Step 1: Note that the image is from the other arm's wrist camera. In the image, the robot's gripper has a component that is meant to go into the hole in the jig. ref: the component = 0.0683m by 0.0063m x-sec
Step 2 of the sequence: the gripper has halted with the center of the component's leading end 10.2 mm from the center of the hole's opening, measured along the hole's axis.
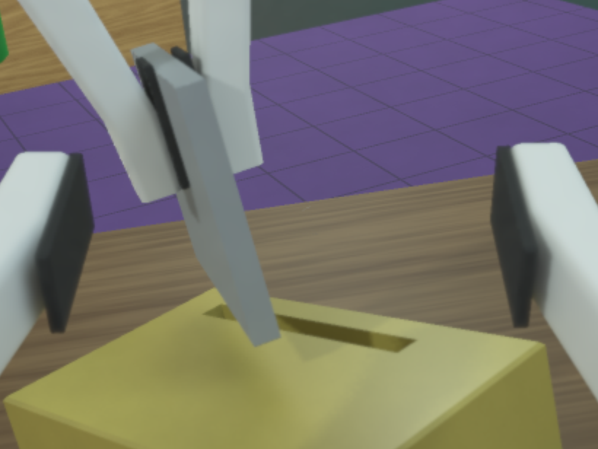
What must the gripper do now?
Swing the component's back end 2° to the right and 2° further from the camera, pivoting on its leading end. Roll it 29° anticlockwise, as seen from its back end. Shift the component 13.8 mm to the right and 5.8 mm nearer to the camera. Then slide it straight in.

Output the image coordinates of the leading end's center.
(234, 293)

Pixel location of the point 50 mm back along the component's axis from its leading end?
(174, 99)

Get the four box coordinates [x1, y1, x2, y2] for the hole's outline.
[201, 303, 417, 353]

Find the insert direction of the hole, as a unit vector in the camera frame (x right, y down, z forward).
[0.22, 0.92, 0.33]

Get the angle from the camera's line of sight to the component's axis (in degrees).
69°

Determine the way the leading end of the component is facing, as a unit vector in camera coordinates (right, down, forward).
[0.26, 0.90, 0.36]

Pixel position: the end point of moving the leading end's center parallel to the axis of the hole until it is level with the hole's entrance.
(243, 331)
